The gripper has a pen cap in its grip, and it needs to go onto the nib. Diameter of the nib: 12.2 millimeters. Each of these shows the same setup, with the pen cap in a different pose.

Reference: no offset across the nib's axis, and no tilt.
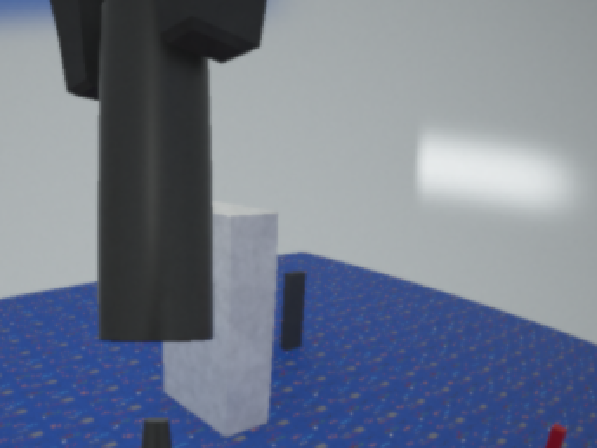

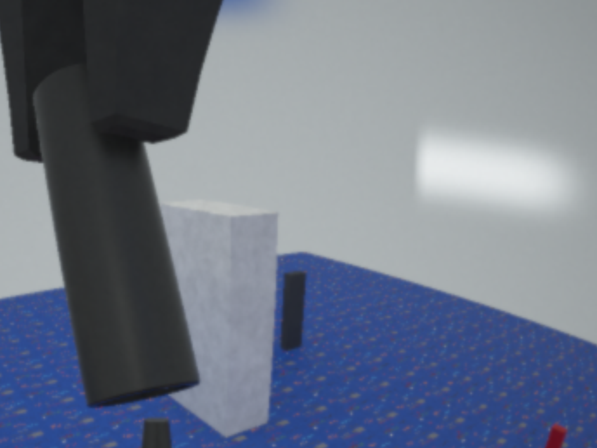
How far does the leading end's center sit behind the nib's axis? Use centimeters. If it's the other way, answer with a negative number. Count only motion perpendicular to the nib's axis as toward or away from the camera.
-0.13
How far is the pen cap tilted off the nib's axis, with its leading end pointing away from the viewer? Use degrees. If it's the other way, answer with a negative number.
-13
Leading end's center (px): (144, 396)

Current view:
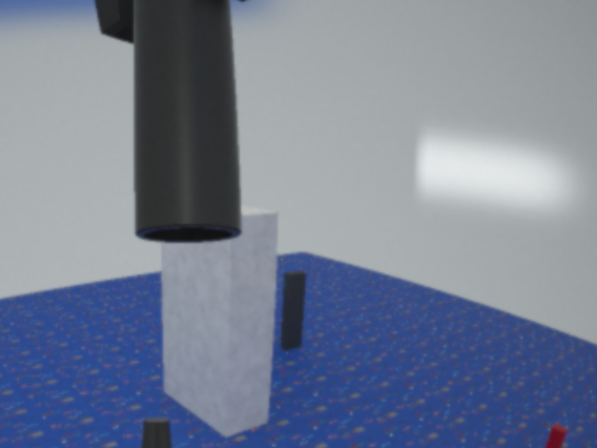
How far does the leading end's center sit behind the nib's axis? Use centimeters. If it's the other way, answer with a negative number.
0.59
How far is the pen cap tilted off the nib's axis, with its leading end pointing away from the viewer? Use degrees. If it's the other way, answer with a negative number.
-1
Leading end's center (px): (188, 235)

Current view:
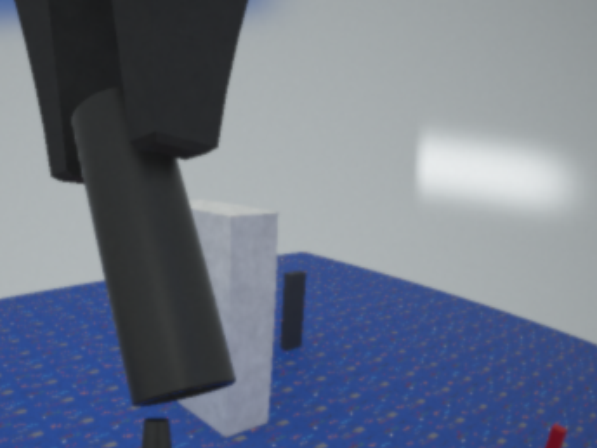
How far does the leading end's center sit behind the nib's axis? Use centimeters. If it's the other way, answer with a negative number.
0.54
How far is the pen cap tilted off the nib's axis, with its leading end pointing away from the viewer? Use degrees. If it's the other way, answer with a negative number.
-14
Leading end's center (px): (184, 395)

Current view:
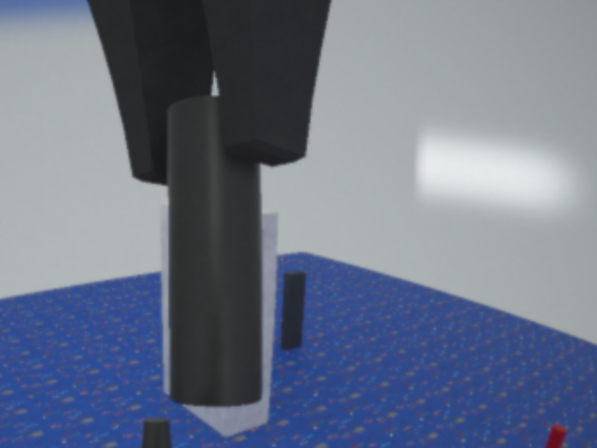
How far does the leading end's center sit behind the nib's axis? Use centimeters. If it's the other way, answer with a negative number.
1.75
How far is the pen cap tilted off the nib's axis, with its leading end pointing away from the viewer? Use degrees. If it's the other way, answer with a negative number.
0
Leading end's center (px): (215, 399)

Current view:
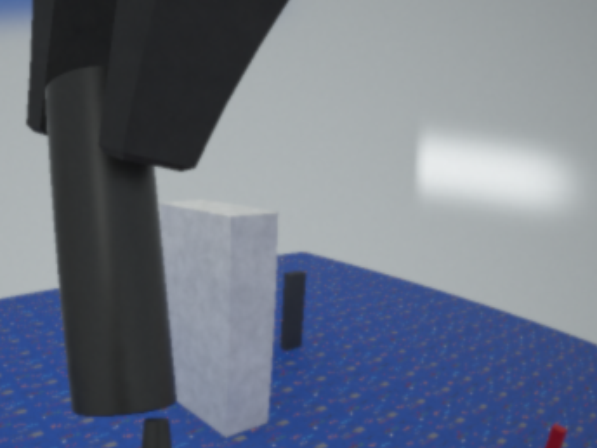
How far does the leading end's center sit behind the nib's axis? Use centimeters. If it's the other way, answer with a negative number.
0.61
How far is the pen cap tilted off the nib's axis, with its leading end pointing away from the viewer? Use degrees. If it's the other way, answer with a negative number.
-1
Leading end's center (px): (124, 406)

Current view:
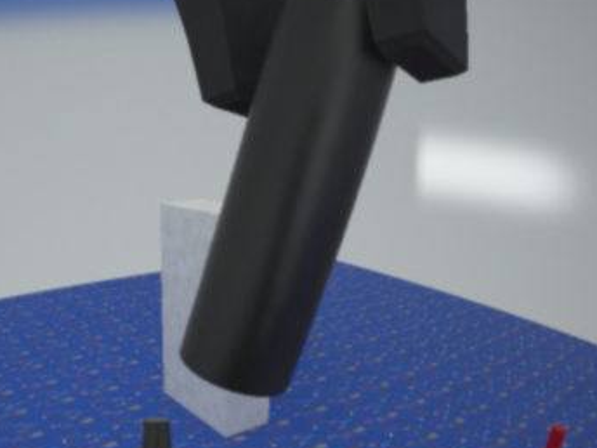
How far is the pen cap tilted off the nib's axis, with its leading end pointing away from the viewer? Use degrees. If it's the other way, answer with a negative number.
18
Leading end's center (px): (233, 368)

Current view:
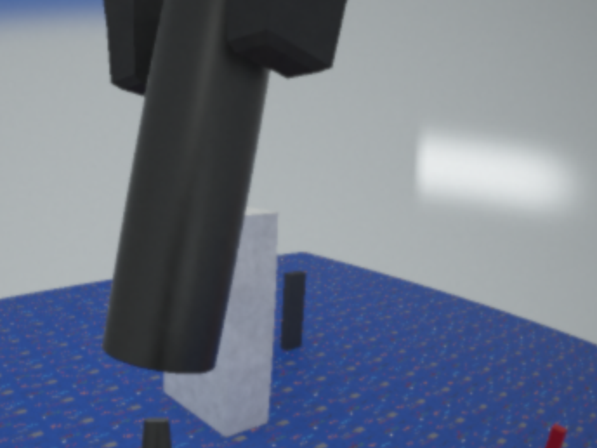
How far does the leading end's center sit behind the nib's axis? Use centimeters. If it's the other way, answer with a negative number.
0.00
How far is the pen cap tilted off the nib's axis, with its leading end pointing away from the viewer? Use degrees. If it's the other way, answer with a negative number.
9
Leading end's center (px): (158, 357)
